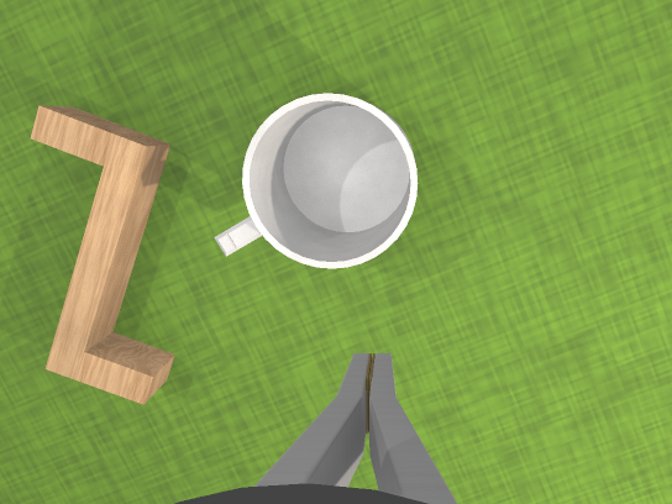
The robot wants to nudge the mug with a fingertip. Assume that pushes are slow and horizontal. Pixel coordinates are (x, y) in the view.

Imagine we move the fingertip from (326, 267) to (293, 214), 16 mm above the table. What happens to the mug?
It slides, and turns clockwise by about 15° (seen from above).
